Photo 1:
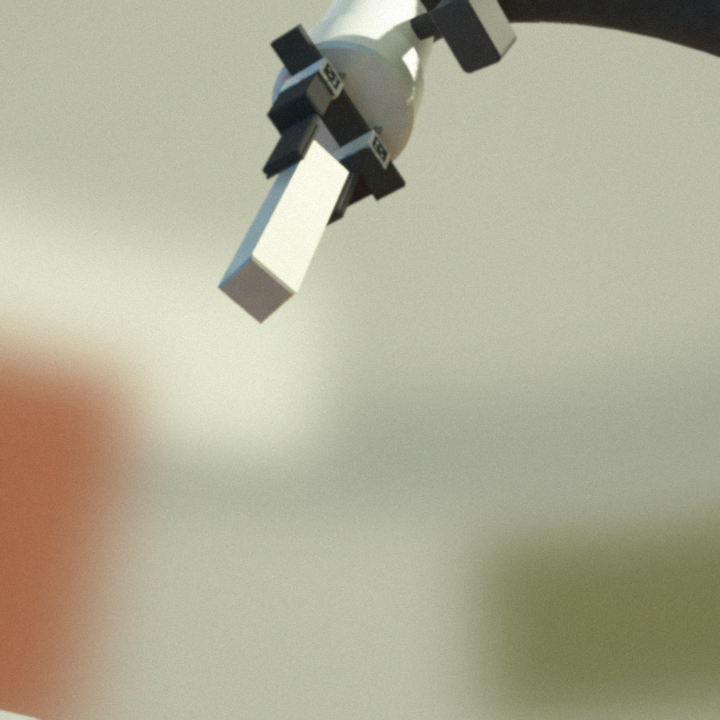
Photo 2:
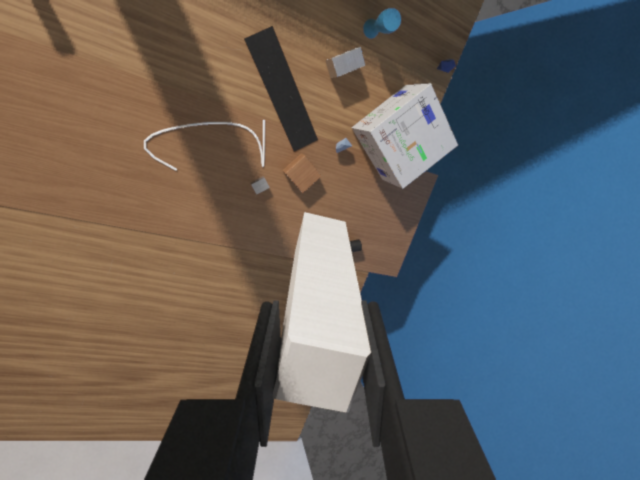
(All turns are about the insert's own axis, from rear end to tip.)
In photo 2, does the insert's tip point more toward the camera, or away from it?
away
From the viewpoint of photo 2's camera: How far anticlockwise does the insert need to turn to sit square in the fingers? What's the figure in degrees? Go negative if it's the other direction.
13.9
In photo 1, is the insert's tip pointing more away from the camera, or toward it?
toward
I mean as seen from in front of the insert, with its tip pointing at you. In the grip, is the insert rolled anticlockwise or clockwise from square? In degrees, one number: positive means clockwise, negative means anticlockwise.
-13.9
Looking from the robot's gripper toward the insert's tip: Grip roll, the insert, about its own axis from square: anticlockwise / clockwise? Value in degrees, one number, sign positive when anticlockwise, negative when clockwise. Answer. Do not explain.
-13.9
